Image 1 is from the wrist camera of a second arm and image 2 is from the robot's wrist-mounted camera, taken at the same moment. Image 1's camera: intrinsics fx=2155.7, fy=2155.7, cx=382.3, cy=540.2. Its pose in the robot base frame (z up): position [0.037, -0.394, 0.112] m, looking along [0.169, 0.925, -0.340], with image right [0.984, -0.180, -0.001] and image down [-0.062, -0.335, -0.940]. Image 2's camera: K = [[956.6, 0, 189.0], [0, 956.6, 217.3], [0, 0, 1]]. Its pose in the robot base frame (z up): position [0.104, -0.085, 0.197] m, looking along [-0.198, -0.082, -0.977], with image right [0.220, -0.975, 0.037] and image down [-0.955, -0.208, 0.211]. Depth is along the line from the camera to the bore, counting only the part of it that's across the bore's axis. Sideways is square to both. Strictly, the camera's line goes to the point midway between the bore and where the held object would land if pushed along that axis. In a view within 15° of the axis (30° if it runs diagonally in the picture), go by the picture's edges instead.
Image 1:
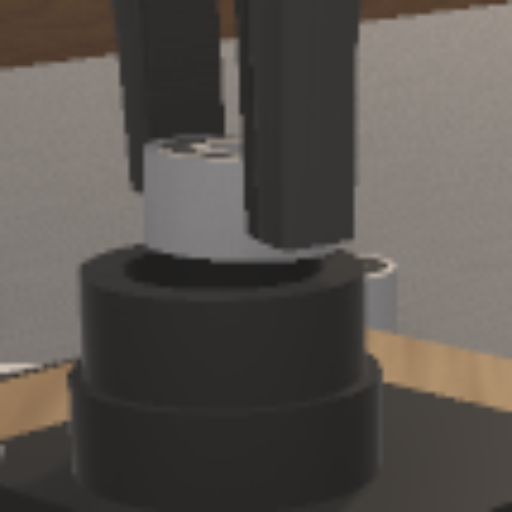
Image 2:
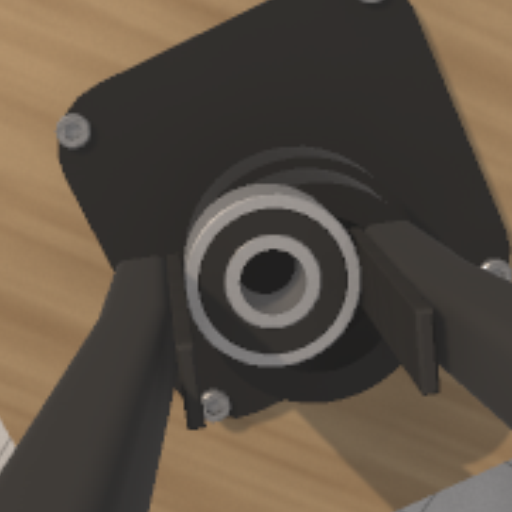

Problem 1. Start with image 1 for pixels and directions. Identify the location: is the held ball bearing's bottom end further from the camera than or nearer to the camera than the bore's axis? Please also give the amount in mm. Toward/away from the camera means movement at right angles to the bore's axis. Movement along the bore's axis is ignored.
Further, 10.0 mm
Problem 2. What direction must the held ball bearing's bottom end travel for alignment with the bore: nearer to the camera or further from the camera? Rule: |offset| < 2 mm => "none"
Nearer
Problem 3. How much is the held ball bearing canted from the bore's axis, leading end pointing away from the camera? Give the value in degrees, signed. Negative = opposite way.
-2
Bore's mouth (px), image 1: [222, 266]
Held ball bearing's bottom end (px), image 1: [240, 243]
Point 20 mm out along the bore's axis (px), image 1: [218, 111]
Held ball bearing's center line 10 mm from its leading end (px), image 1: [242, 168]
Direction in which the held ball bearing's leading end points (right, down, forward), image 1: [-0.04, 0.95, 0.30]
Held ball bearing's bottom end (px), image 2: [265, 264]
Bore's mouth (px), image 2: [317, 295]
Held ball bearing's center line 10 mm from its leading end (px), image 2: [271, 278]
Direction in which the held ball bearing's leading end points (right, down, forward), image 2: [-0.02, -0.16, 0.99]
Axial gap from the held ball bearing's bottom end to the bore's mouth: 0.9 mm
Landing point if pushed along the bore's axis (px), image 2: [264, 262]
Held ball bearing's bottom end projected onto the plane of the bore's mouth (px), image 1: [241, 250]
